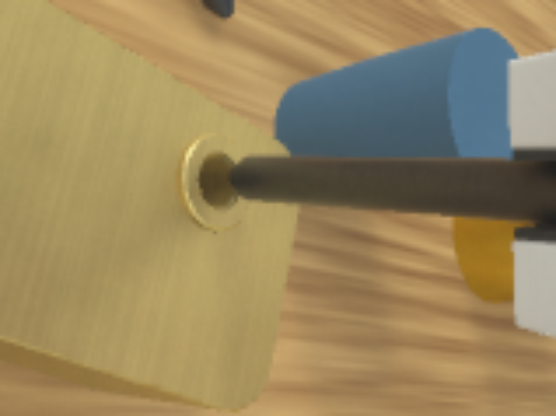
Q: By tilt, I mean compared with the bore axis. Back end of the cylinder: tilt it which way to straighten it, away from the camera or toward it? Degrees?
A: Away from the camera, 8°
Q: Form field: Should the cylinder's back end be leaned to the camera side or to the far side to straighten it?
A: The back end should be leaned 8° to the far side.
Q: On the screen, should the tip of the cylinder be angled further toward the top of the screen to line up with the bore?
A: No
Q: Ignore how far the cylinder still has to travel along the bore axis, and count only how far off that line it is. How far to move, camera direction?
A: 2.9 mm toward the camera.
